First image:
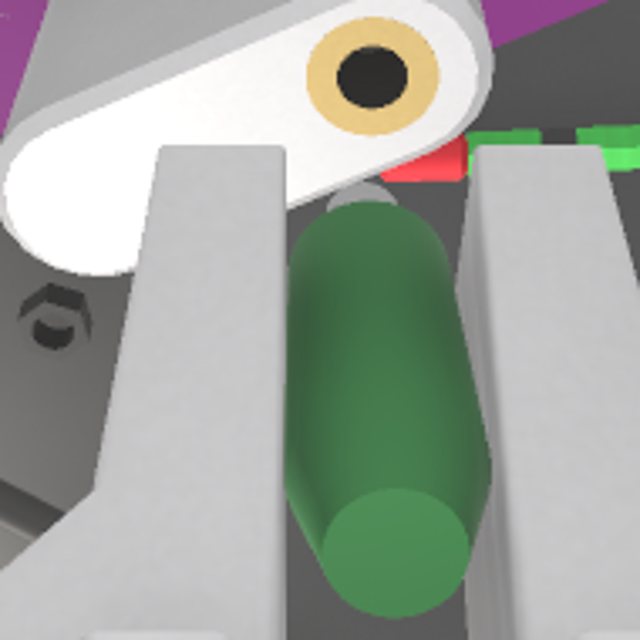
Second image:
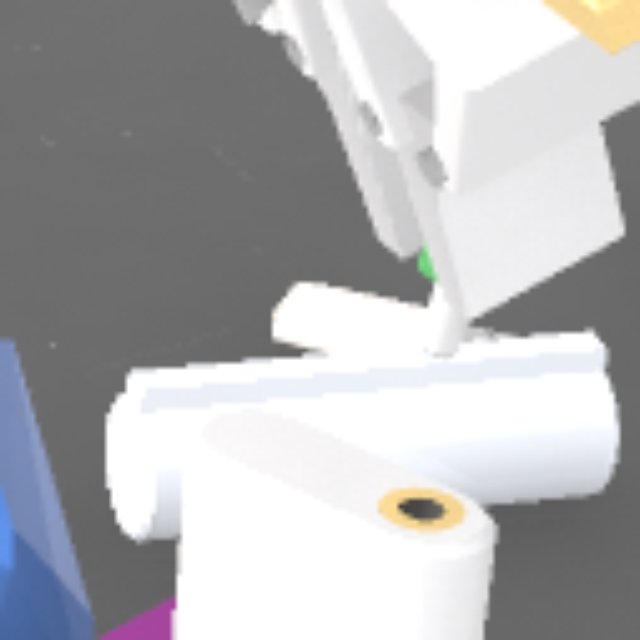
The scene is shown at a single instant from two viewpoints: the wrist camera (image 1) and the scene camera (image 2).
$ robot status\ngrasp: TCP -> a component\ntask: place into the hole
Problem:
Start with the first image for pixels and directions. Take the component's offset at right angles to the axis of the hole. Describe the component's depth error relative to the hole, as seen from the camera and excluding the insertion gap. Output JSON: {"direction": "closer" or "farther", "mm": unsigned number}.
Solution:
{"direction": "closer", "mm": 0.6}
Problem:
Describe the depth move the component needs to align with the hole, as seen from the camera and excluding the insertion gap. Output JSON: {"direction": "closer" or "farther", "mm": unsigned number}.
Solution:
{"direction": "farther", "mm": 0.6}
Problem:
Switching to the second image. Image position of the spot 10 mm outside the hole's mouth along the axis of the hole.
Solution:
(429, 442)
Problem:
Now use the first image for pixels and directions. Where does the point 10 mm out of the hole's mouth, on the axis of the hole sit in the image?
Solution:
(377, 135)
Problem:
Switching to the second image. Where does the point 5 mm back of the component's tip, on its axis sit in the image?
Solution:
(447, 317)
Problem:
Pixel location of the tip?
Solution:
(437, 352)
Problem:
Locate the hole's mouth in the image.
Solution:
(422, 509)
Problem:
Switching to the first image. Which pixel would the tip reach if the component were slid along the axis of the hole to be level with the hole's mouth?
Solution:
(353, 72)
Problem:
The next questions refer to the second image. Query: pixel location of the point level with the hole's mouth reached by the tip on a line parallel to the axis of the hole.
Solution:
(419, 502)
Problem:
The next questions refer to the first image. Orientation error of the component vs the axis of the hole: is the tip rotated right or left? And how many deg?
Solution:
left, 1°
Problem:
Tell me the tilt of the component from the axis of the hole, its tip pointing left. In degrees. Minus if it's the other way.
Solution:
+1
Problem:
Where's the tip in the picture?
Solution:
(362, 212)
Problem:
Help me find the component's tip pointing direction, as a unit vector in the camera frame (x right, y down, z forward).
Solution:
[0.00, -0.26, 0.97]
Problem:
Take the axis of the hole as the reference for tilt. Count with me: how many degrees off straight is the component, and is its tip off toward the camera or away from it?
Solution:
10 degrees, away from the camera.
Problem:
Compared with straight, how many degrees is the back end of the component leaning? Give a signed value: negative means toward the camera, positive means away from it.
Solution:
-10°
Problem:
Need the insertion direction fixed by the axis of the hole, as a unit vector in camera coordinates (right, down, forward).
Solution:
[0.00, -0.42, 0.91]
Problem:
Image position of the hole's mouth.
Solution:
(372, 77)
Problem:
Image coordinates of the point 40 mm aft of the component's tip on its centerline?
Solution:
(393, 527)
